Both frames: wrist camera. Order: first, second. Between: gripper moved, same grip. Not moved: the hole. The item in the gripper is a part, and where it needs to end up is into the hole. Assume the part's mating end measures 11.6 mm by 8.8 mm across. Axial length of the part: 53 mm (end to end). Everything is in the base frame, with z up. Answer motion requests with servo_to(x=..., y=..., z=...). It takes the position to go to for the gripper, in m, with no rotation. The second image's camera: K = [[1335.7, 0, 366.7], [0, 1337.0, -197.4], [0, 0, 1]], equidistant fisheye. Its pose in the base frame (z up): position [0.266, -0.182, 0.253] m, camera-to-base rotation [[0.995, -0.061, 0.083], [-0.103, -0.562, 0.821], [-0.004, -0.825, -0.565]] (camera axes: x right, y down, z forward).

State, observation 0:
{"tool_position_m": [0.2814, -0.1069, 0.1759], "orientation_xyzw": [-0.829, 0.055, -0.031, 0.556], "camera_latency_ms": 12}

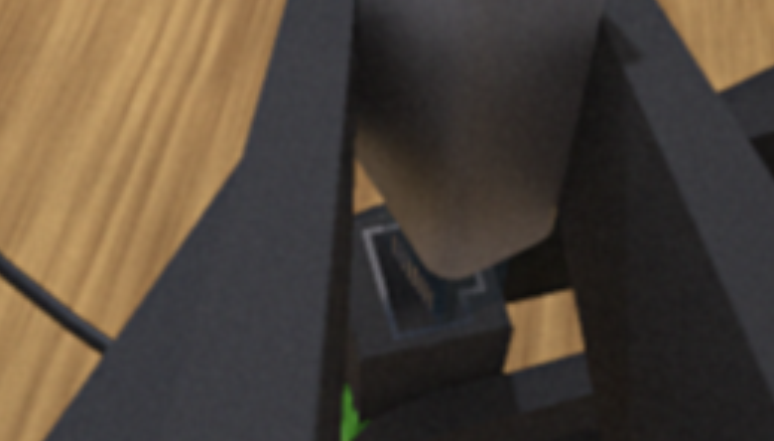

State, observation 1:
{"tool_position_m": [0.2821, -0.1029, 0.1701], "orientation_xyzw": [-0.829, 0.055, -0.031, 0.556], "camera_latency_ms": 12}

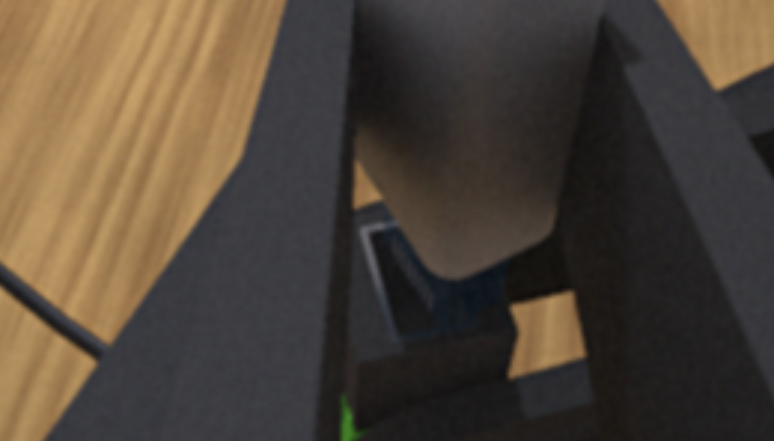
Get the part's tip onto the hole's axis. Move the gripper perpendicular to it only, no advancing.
servo_to(x=0.2797, y=-0.1033, z=0.1701)
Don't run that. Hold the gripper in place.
servo_to(x=0.2821, y=-0.1029, z=0.1701)
